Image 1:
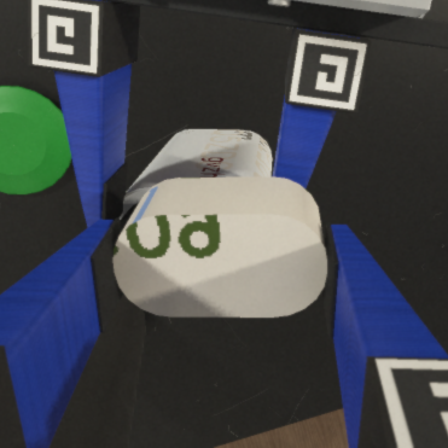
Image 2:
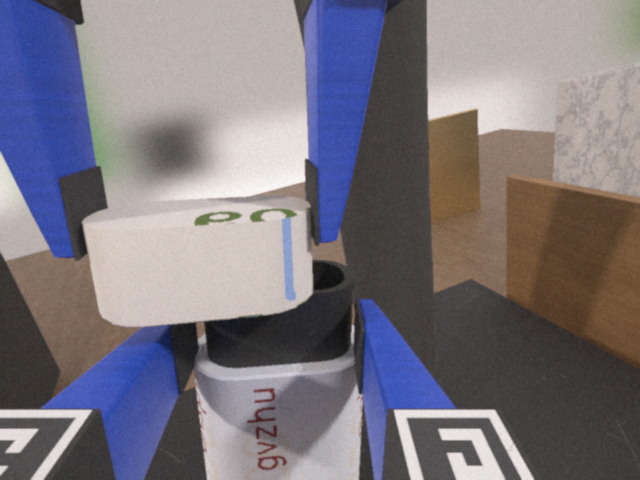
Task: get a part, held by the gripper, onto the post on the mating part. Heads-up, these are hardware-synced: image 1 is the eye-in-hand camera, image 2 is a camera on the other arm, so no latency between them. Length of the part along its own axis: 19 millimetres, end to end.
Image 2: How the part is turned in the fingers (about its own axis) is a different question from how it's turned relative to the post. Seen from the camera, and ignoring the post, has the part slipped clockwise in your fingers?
No
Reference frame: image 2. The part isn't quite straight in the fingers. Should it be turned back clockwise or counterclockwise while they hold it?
It should be turned back clockwise, 2 degrees.
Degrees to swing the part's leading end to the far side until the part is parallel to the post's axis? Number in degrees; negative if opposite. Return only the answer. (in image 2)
3
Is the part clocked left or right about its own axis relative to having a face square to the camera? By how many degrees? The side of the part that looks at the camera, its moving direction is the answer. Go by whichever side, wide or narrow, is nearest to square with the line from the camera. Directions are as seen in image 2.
Left, 7°
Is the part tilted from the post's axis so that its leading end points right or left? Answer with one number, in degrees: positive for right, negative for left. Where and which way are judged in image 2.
1
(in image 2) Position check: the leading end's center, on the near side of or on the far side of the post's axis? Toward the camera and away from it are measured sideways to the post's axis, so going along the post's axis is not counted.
Near side
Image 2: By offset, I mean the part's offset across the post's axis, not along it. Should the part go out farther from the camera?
Yes
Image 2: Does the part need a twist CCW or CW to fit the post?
It needs a 2° twist CW.
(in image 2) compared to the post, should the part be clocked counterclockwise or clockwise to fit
clockwise
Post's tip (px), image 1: (173, 266)
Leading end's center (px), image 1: (228, 223)
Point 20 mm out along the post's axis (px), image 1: (153, 312)
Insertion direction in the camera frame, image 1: [0.05, -0.29, 0.96]
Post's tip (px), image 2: (278, 276)
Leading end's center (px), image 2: (211, 294)
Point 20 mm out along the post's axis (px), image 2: (275, 203)
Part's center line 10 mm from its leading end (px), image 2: (207, 251)
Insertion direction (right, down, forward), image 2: [0.00, 0.94, 0.34]
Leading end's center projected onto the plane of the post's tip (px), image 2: (213, 308)
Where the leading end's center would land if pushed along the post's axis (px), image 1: (229, 217)
